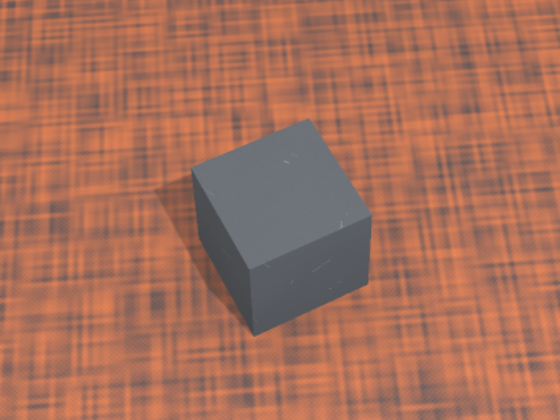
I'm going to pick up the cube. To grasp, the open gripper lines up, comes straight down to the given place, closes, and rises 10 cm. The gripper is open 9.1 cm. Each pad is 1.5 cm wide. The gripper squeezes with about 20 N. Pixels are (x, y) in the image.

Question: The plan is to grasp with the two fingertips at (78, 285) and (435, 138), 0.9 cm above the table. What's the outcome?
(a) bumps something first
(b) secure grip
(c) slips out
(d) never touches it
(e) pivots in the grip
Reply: b
